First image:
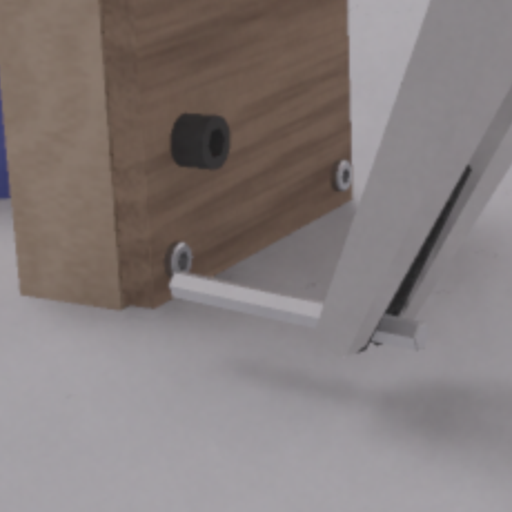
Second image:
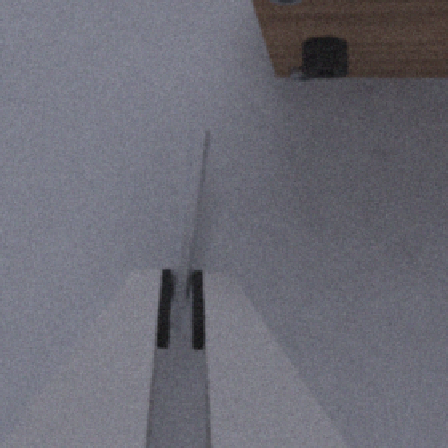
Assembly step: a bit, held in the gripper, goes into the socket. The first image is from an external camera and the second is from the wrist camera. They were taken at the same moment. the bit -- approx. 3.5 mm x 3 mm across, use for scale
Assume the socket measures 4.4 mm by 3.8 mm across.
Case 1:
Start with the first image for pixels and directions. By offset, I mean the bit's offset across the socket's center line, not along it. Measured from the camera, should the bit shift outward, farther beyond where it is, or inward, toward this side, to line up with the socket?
Outward
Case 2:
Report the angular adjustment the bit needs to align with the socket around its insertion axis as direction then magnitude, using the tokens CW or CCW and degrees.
CCW 10
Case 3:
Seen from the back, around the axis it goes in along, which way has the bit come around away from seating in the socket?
Clockwise
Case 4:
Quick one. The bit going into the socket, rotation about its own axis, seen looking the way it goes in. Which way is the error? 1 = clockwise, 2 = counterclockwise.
1
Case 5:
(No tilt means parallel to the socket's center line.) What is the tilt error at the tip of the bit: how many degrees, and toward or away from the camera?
4° away from the camera
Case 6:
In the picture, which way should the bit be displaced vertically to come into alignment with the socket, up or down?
Up
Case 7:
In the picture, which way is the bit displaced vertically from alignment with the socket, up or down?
Down
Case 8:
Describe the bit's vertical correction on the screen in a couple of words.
Move it up
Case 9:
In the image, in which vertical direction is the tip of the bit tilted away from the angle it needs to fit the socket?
Up
